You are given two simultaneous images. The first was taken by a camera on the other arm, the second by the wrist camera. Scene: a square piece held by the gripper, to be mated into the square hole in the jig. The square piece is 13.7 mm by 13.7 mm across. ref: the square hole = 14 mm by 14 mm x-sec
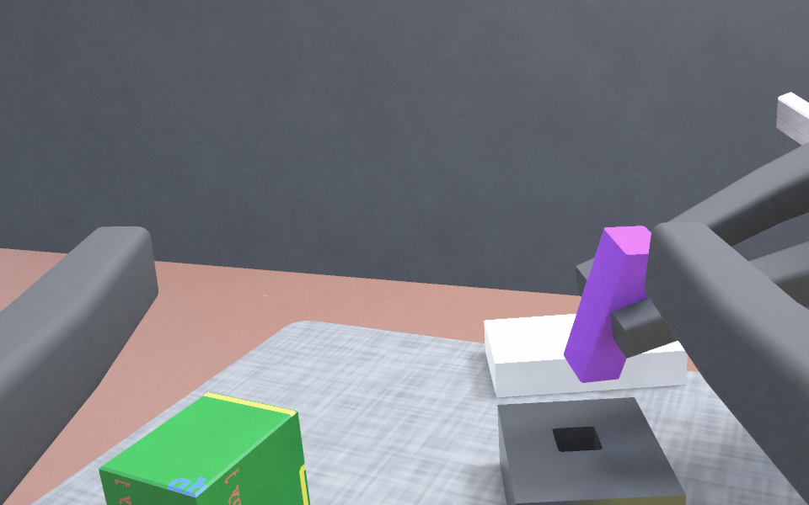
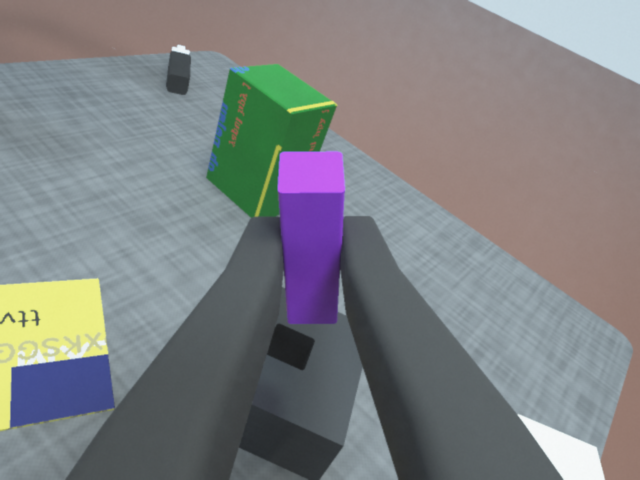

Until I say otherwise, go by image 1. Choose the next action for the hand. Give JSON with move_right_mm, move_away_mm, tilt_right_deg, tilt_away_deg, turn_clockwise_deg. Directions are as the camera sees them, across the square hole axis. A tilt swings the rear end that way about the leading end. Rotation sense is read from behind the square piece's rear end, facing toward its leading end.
{"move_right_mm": -4.4, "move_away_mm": -1.4, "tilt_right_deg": -15, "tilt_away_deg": 13, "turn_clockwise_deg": 18}
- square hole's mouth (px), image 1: (576,438)
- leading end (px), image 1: (590,365)
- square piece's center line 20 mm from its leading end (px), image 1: (608,316)
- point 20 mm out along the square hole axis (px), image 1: (576,383)
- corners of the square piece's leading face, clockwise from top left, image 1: (561,353), (599,349), (620,378), (581,383)
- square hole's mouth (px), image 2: (290,346)
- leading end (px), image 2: (312,303)
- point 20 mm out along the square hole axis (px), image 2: (308,305)
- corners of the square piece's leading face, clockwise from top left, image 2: (288,284), (335,284), (337,323), (287,324)
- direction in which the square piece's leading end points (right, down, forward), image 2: [0.00, 0.69, 0.72]
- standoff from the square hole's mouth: 25.8 mm
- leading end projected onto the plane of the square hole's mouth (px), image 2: (287,357)
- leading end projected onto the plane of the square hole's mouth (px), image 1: (590,437)
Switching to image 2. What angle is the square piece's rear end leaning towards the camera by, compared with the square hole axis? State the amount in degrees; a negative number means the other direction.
13
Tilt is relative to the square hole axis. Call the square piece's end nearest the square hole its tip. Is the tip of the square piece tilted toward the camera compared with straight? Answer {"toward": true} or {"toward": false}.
{"toward": false}
